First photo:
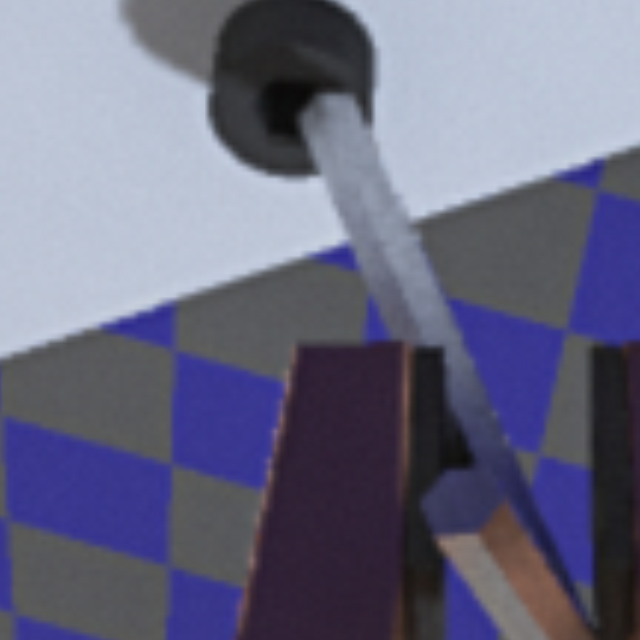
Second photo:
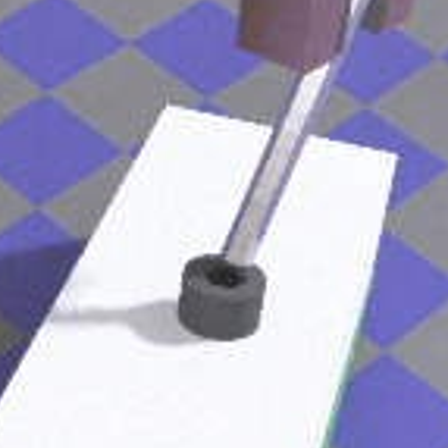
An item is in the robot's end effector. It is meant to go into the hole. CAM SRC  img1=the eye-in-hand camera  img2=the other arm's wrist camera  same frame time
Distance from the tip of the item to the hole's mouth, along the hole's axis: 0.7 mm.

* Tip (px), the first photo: (329, 114)
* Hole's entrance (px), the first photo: (290, 112)
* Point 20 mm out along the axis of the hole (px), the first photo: (269, 319)
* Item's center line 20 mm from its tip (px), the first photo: (425, 335)
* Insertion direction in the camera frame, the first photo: [-0.02, -0.70, 0.72]
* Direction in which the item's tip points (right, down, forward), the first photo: [-0.33, -0.73, 0.60]
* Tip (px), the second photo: (234, 261)
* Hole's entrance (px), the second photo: (225, 275)
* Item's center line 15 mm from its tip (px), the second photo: (283, 148)
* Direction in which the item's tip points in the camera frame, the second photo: [-0.37, 0.84, 0.39]
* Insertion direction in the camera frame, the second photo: [-0.12, 0.79, 0.60]
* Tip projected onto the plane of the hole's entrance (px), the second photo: (233, 266)
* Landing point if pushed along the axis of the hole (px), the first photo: (329, 107)
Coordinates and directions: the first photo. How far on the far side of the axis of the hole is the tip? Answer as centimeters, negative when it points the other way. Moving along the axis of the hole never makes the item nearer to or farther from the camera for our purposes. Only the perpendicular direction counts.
-0.07
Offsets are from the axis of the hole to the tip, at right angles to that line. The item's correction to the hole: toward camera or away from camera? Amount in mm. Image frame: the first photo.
Away from camera, 0.7 mm.
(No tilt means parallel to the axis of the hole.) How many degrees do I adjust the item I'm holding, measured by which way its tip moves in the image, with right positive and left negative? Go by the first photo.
19°
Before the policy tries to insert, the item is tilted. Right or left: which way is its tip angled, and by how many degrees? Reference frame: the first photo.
Left, 19 degrees
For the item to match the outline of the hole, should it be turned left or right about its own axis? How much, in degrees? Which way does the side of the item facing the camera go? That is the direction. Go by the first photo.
1 degree left
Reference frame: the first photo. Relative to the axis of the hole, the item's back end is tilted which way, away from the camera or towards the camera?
Away
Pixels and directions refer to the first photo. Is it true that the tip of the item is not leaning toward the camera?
No
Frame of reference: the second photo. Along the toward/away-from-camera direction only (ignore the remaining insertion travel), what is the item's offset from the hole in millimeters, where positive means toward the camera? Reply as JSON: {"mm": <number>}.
{"mm": -2.3}
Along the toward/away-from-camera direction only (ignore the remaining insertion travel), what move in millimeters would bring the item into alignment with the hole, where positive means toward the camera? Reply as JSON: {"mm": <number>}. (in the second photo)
{"mm": 2.3}
